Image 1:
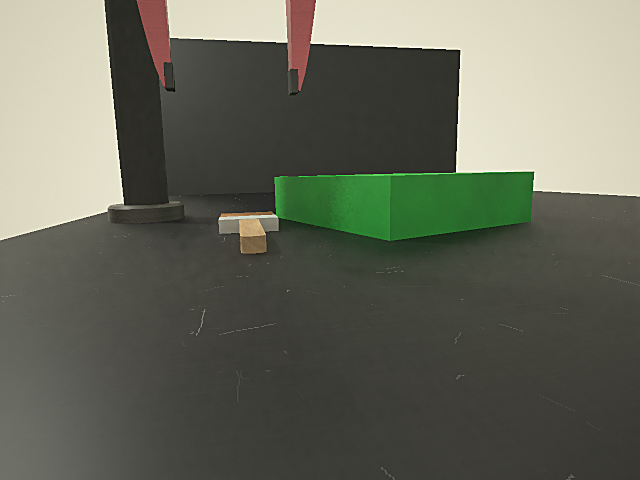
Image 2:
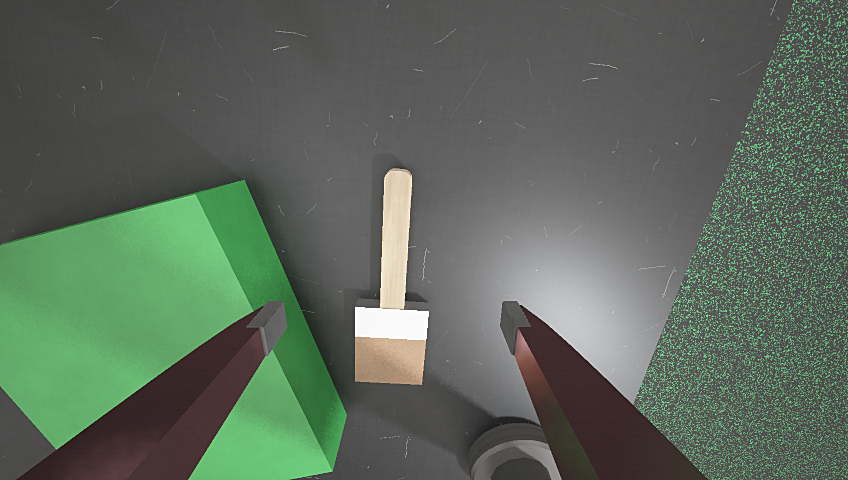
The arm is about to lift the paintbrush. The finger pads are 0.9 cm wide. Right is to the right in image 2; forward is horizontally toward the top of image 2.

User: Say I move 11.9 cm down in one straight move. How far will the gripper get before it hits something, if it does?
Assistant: About 11.5 cm

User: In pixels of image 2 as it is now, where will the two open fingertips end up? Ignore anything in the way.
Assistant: (350, 224) and (462, 225)

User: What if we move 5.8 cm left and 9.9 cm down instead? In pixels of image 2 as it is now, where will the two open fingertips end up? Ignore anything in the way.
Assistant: (257, 233) and (380, 233)

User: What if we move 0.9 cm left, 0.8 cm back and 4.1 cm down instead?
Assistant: (301, 283) and (462, 283)
